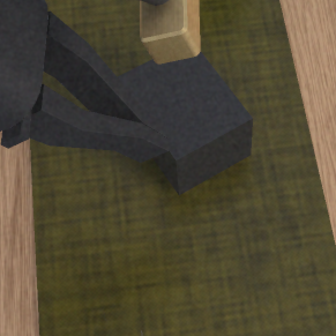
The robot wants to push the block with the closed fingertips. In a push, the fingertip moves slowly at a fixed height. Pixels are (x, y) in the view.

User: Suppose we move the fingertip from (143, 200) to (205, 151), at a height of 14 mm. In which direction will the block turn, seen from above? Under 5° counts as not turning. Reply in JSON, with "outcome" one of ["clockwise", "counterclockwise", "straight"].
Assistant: {"outcome": "counterclockwise"}
